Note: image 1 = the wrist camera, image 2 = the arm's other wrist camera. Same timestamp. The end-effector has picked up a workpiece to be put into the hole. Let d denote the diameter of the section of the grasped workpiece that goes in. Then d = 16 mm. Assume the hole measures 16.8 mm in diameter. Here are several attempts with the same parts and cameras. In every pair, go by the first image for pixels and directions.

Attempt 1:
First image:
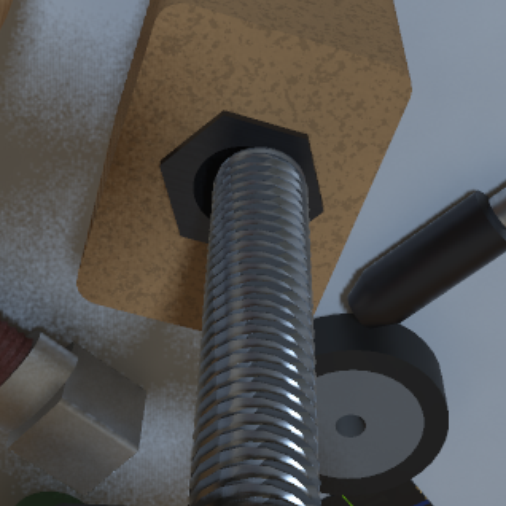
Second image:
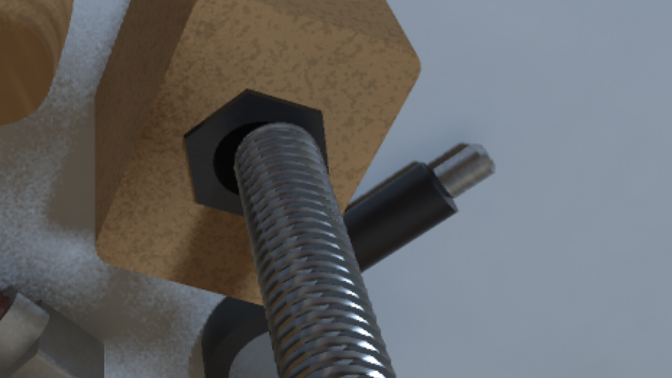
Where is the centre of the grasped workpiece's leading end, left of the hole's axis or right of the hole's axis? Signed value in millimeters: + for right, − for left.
+3

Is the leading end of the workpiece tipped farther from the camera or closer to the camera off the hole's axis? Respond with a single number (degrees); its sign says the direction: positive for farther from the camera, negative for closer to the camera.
0.0

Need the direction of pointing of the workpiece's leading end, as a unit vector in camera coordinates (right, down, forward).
[0.01, -0.52, 0.85]

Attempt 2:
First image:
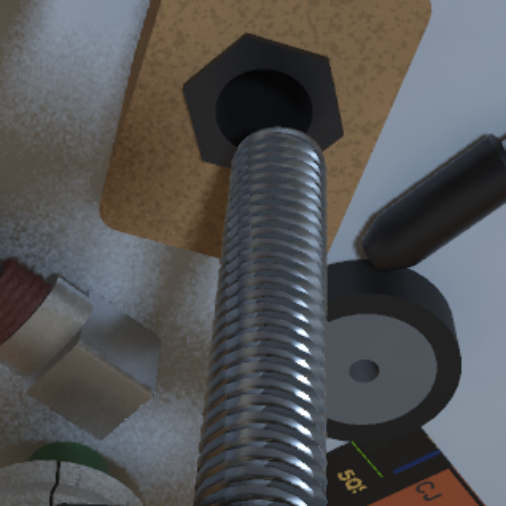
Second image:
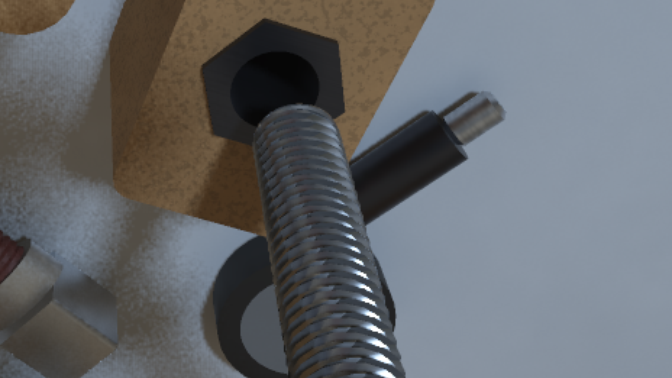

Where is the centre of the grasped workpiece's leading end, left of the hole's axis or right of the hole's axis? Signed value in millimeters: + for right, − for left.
+3

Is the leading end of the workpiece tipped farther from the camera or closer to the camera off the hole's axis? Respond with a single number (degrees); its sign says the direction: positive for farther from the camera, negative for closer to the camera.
-3.1

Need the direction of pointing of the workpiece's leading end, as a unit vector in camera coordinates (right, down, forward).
[0.05, -0.57, 0.82]

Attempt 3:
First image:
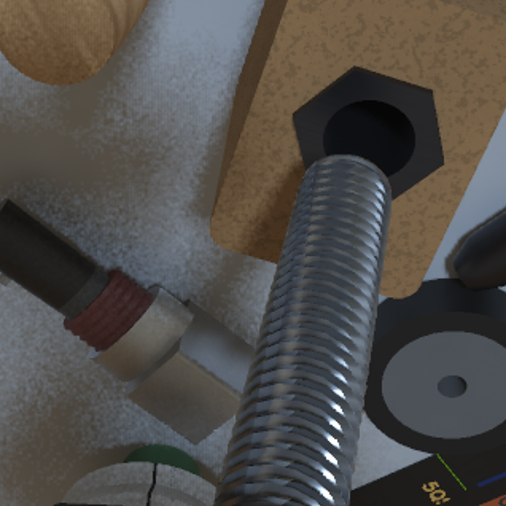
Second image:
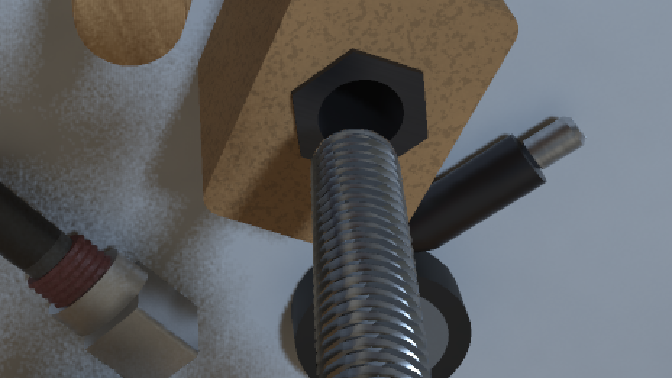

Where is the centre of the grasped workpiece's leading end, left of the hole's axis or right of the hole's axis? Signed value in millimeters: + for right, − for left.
-4

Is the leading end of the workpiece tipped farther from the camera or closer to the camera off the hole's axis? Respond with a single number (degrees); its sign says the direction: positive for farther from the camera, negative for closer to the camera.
+0.5

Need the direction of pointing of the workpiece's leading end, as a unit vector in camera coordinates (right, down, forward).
[0.17, -0.51, 0.85]
